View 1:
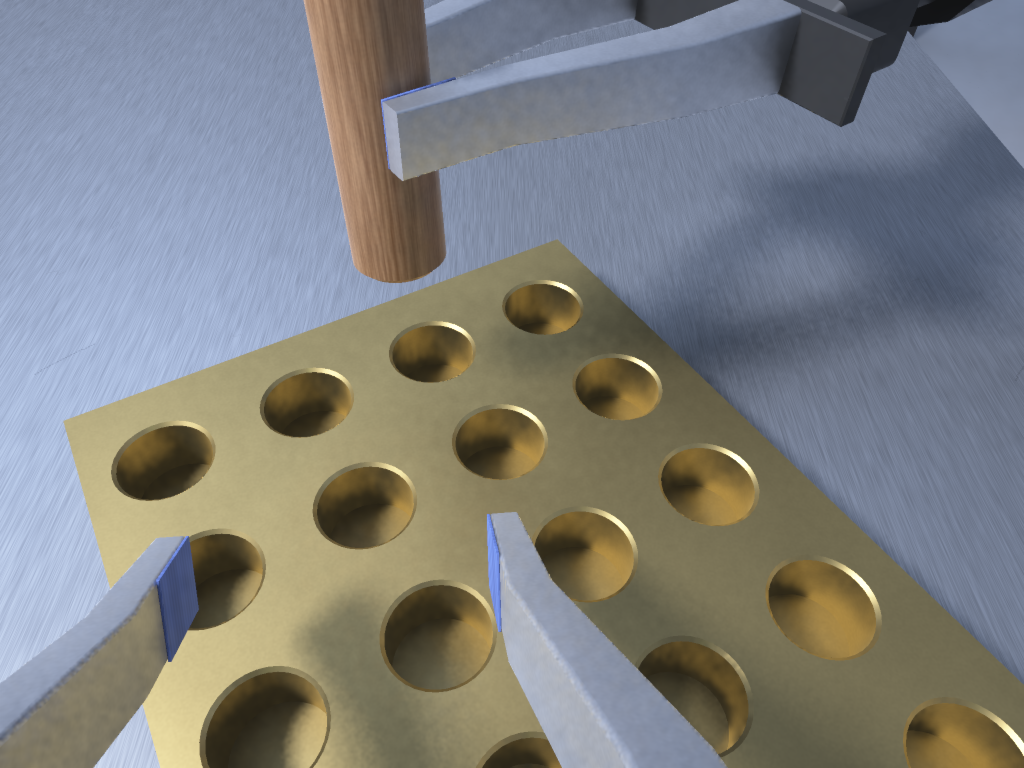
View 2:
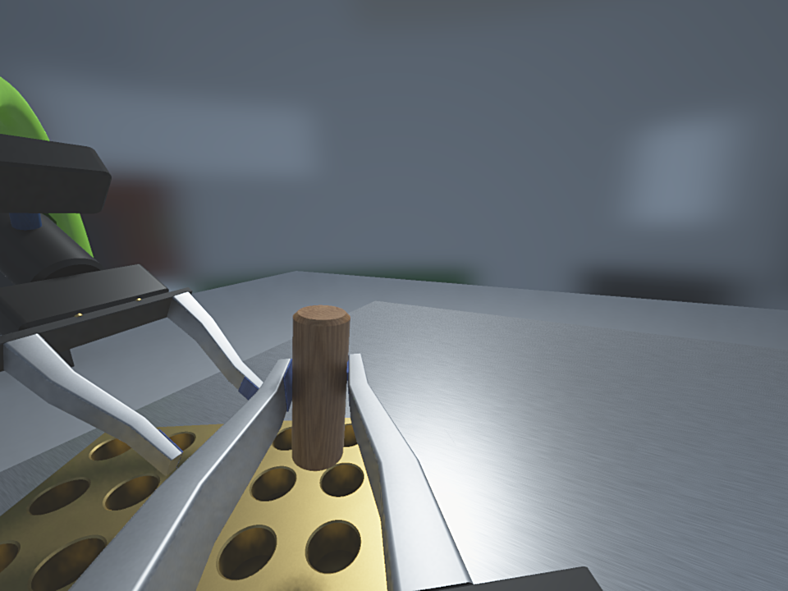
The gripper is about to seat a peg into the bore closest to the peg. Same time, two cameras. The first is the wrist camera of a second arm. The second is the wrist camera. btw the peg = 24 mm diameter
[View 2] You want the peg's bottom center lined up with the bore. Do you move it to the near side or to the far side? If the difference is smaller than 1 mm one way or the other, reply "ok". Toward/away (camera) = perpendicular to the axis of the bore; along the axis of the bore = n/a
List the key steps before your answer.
View 2: bottom at (317, 455), bore at (333, 544)
View 1: bottom at (400, 260), bore at (432, 350)
Let g be the gap along the axis, d the offset away from view 2's camera, and s the offset to the right in view 2
s ≈ -3.6 mm
In view 2 it looks 35.7 mm out along the axis: 0.64 g + 0.77 d + 0.01 s = 35.7
In view 1 it looks 23.8 mm out along the axis: 0.71 g - 0.42 d + 0.57 s = 23.8
Solving: g = 42.8 mm, d = 10.8 mm
Answer: Near side
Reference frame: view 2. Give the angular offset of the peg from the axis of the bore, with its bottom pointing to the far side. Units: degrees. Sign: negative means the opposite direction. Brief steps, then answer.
If it were straight, the peg would be seen about 51° from end-on
It's seen about 49° from end-on
Its rear end leans 51 - 49 = 2° to the near side, so its bottom points to the far side
Answer: 2
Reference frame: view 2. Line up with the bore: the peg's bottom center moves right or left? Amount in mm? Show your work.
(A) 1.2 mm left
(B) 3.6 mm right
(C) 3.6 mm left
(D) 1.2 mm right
Bottom at (317, 455), bore at (333, 544)
Gap along the axis ≈ 43.0 mm
Pushed straight in, it lands at (324, 527)
Its miss has a component of 7.7 px left
Scale that way ≈ 2.11 px/mm
Offset = 7.7 / 2.11 = 3.6 mm
Answer: B
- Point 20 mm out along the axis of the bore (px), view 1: (428, 302)
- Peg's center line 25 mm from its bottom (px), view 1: (388, 171)
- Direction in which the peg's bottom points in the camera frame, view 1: [0.02, 0.74, 0.67]
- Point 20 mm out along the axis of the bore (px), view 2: (330, 510)
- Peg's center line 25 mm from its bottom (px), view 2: (319, 409)
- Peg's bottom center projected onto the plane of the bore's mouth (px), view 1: (413, 374)
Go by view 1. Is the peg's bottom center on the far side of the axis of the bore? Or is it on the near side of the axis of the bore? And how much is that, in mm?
9.1 mm to the near side
